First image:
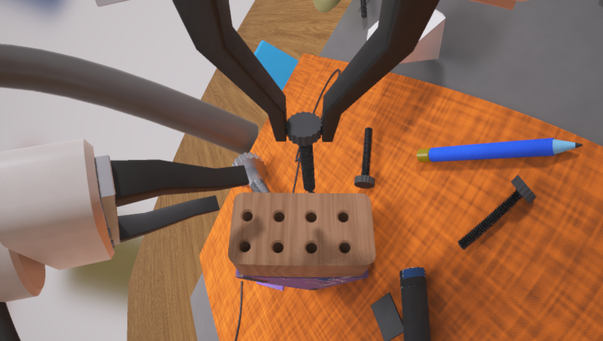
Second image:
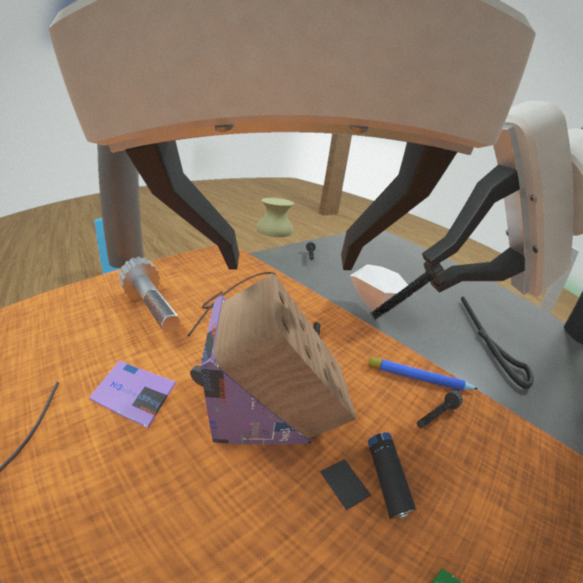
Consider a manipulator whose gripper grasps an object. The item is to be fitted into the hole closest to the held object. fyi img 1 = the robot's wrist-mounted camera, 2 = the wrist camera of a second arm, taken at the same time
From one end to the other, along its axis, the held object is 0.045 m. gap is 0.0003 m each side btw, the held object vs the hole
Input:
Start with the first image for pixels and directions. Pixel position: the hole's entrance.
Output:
[311, 216]
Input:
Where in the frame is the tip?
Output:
[309, 187]
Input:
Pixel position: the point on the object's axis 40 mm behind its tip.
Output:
[304, 132]
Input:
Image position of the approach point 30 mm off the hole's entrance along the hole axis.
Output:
[312, 193]
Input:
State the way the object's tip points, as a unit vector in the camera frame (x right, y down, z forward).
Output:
[0.06, 0.60, 0.80]
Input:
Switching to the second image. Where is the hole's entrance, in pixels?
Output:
[320, 349]
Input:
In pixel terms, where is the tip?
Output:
[372, 316]
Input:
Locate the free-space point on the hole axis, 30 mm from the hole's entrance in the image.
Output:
[370, 323]
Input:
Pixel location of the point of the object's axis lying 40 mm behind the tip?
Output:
[432, 273]
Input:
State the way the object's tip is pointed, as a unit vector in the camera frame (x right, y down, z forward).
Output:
[-0.81, 0.57, 0.15]
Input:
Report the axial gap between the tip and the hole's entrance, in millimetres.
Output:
32.4 mm
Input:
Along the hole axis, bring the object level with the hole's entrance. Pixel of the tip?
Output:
[318, 344]
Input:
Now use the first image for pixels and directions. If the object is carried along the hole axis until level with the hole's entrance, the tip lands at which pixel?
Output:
[308, 213]
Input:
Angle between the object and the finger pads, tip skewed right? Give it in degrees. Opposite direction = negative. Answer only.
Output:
4
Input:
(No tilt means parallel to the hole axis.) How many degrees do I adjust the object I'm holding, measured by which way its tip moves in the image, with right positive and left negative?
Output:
-4°
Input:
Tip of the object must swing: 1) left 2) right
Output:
1
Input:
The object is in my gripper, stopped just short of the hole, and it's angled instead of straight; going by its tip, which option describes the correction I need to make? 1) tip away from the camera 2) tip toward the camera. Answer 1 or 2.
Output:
1
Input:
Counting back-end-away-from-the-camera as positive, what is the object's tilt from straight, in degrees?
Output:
5 degrees
